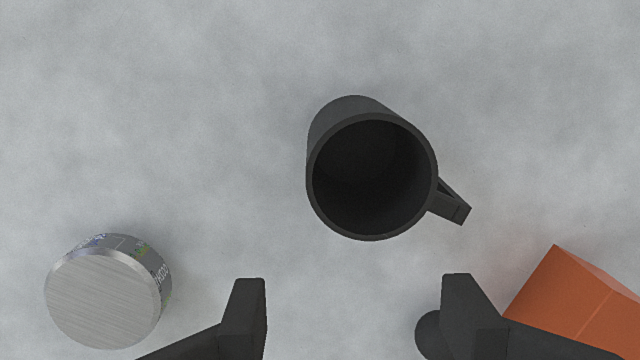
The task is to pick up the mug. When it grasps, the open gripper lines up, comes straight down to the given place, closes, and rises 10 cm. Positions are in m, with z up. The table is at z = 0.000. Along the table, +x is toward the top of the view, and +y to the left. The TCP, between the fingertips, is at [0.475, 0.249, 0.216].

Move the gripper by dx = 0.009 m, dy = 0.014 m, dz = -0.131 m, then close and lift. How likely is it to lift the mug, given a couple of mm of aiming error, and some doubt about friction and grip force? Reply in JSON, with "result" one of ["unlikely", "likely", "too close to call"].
{"result": "likely"}

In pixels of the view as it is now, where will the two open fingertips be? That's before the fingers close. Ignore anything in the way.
[264, 163] and [351, 161]

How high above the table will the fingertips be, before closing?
0.085 m

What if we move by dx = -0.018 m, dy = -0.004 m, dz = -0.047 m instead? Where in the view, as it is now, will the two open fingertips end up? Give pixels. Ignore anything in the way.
[291, 280] and [414, 277]

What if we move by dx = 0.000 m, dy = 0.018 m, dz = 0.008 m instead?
[192, 321] and [377, 317]

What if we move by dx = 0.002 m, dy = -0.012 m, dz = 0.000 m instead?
[309, 296] and [483, 292]
